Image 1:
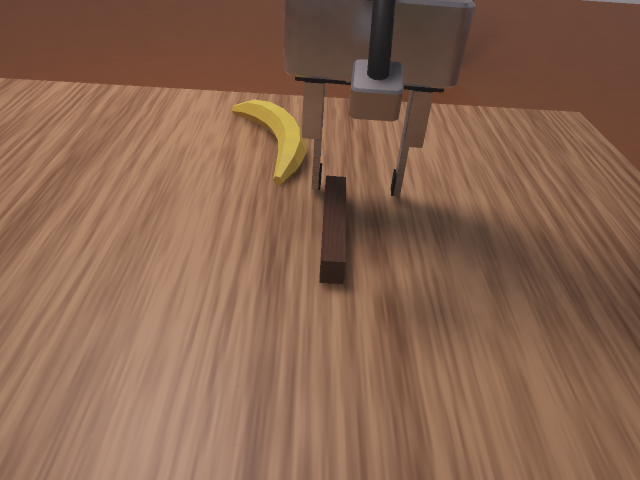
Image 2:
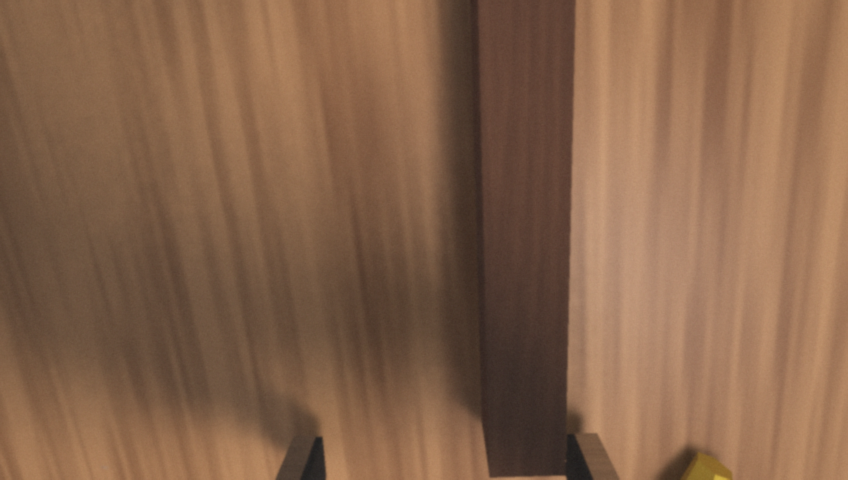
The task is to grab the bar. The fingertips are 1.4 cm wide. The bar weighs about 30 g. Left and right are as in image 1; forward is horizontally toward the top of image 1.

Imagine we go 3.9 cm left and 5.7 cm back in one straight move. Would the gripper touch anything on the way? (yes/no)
no
